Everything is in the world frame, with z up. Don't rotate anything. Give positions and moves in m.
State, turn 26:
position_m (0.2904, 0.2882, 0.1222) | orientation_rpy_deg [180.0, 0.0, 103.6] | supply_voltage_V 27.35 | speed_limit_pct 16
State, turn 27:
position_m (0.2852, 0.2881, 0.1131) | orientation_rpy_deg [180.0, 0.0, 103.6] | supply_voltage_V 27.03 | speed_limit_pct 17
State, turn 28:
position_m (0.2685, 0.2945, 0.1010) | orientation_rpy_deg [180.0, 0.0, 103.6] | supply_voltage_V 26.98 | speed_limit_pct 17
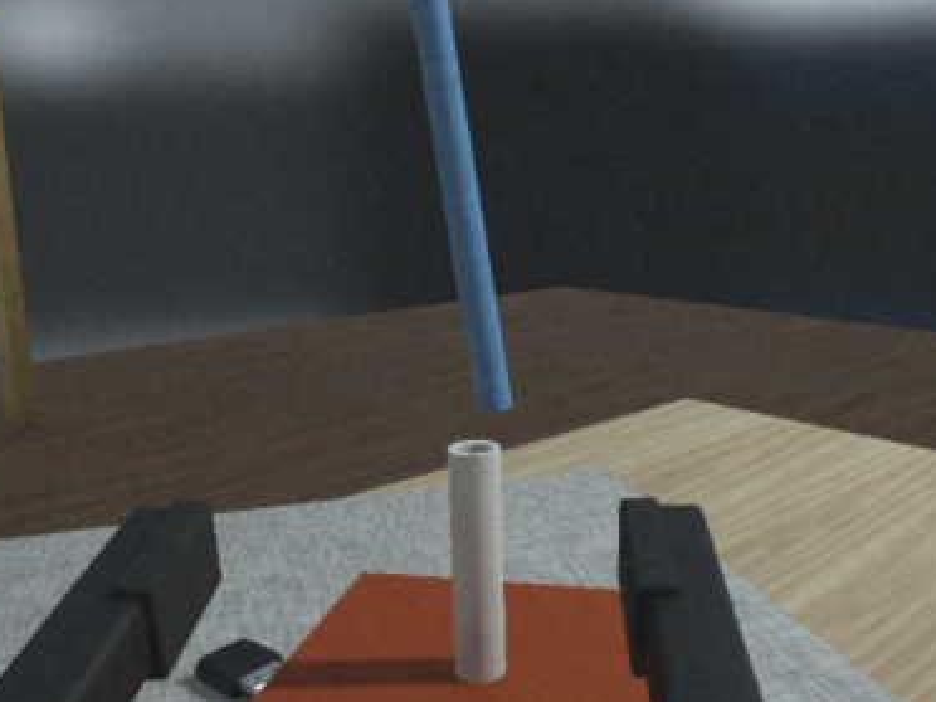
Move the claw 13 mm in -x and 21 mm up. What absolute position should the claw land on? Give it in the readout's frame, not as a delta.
(0.2555, 0.2945, 0.1220)

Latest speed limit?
17%
